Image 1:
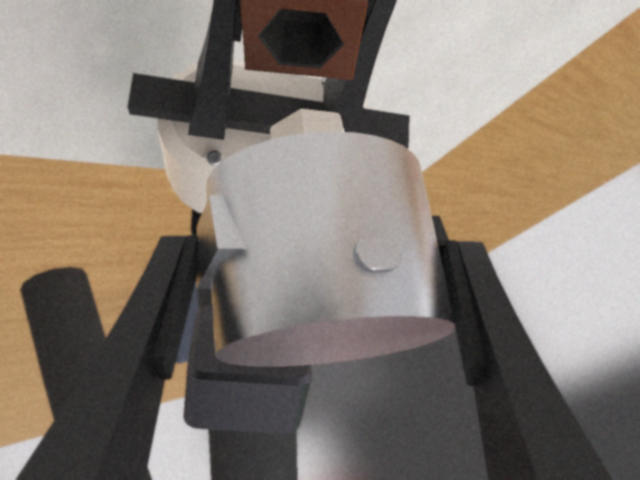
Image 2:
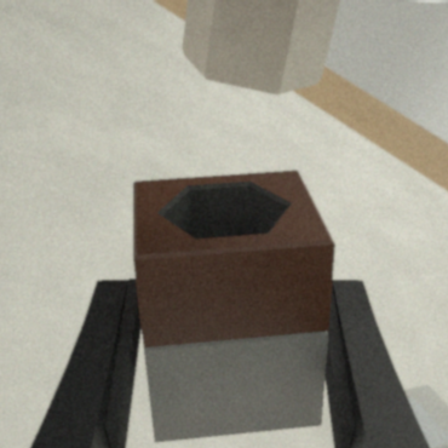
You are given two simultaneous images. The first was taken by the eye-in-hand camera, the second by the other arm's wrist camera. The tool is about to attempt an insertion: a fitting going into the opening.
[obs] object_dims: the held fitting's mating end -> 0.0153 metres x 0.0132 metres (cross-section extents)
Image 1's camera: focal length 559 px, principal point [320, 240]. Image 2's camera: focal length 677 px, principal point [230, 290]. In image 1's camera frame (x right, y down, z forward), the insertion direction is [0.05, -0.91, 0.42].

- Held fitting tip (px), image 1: [308, 130]
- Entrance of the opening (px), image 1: [301, 40]
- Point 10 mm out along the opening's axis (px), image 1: [297, 80]
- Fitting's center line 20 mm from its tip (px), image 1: [321, 225]
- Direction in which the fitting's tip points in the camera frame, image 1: [-0.12, -0.92, 0.36]
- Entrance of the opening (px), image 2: [225, 208]
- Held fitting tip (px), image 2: [250, 69]
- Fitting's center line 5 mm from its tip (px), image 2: [258, 21]
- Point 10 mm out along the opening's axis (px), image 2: [223, 132]
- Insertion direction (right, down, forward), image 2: [0.02, 0.83, 0.56]
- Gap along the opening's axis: 18.3 mm
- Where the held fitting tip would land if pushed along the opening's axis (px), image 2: [250, 221]
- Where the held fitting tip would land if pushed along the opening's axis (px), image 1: [313, 56]
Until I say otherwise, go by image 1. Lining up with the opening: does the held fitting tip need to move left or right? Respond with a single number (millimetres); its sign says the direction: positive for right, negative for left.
-2.7
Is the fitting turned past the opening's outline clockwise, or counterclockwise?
clockwise
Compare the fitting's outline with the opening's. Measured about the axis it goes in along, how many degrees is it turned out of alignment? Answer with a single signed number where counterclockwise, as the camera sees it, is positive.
-16 degrees
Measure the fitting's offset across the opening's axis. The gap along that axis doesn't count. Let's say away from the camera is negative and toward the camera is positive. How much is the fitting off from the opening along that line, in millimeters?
-4.0 mm
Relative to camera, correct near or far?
Near
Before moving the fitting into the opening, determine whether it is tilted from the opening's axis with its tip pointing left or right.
Left
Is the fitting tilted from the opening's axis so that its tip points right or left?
Left
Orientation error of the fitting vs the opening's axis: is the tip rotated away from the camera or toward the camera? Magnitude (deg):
3° toward
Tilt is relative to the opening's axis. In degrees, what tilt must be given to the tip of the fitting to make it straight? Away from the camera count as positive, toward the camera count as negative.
+3°
